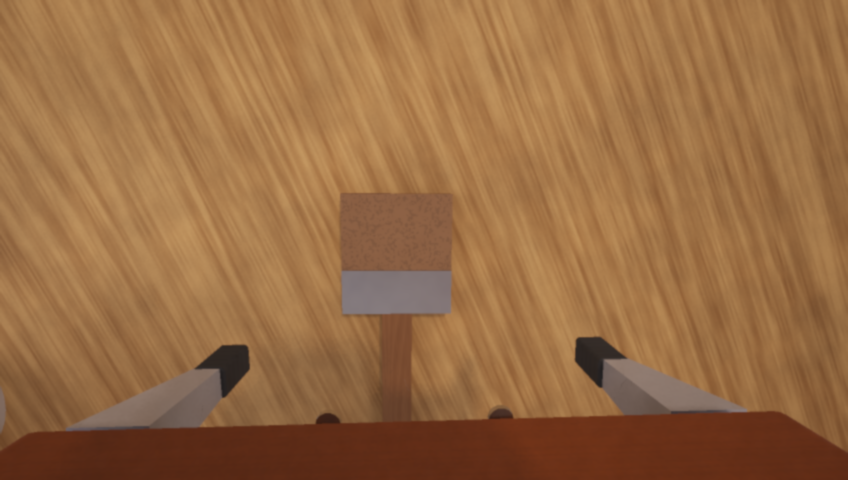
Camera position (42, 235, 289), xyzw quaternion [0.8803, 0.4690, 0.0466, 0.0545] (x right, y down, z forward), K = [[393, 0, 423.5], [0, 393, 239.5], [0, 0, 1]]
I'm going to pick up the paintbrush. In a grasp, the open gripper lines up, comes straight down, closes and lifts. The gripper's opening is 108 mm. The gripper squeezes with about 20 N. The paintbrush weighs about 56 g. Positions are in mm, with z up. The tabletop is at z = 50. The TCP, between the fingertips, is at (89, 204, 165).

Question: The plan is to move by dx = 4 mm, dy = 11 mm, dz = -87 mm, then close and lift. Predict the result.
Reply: The fingers miss it, and close on air.
